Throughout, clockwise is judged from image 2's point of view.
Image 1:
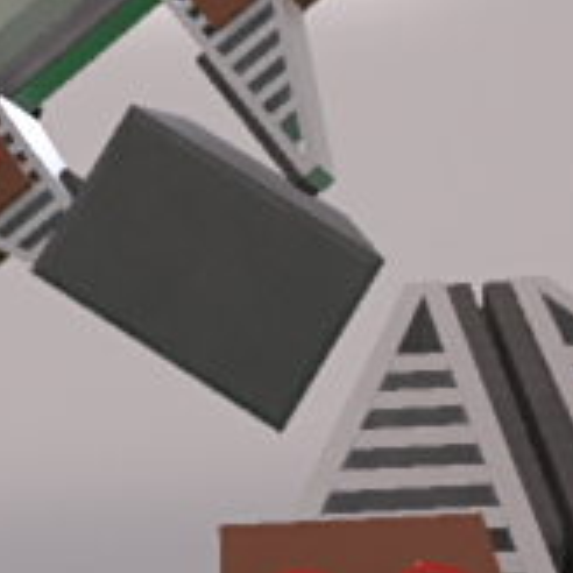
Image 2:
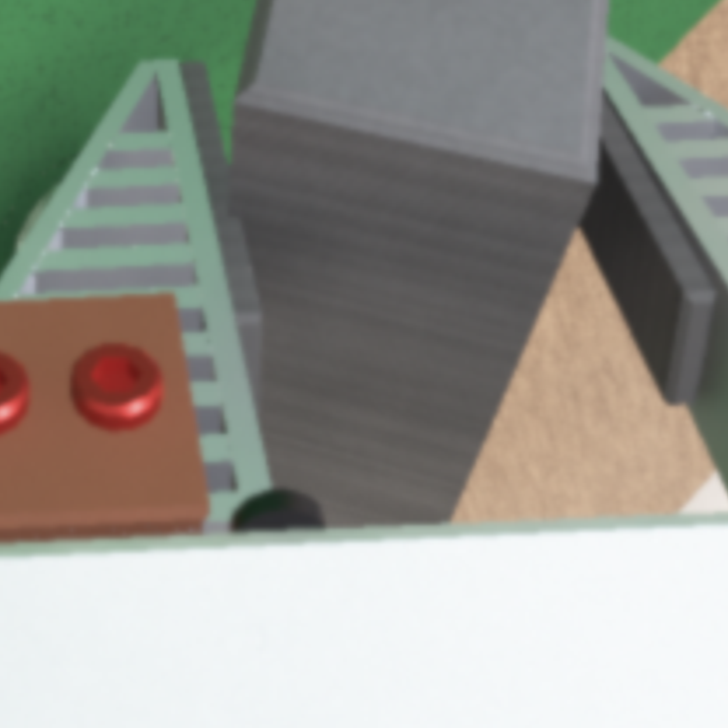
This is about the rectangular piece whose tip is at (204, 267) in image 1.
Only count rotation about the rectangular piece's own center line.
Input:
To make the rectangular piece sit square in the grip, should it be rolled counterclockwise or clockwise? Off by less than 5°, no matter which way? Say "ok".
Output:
Counterclockwise
